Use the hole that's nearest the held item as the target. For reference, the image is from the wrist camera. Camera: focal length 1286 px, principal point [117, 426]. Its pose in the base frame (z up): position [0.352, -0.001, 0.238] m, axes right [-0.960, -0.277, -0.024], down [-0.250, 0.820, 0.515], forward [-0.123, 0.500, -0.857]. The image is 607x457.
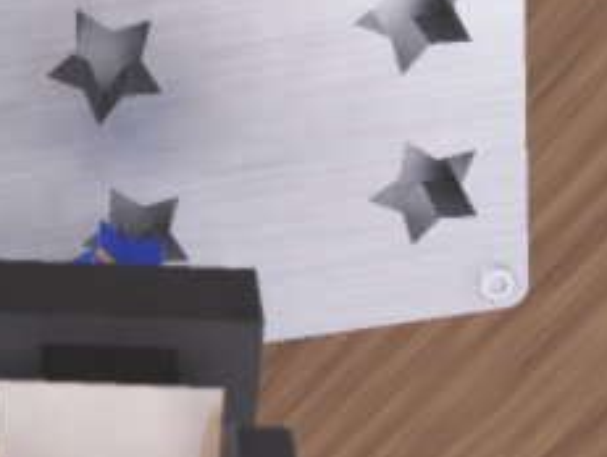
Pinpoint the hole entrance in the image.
[137, 236]
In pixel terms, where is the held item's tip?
[116, 264]
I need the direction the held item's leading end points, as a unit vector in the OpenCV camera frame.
[0.03, -0.51, 0.86]
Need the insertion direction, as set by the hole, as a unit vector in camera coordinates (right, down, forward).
[0.02, -0.51, 0.86]
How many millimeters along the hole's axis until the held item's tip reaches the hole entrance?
25 mm
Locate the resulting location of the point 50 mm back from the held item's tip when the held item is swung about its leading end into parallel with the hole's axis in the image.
[106, 440]
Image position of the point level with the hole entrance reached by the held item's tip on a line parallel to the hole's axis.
[120, 202]
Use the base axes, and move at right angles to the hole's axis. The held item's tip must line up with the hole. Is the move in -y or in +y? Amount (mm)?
+y, 5 mm
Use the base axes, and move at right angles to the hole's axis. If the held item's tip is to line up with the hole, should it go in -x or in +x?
-x
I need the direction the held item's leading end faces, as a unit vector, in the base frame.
[0.00, 0.00, -1.00]
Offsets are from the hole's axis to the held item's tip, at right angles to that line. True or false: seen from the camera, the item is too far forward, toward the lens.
True
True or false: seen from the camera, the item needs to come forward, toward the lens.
False
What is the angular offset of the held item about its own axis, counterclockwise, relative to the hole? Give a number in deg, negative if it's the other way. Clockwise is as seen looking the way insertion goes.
-12
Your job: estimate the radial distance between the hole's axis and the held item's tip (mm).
7 mm
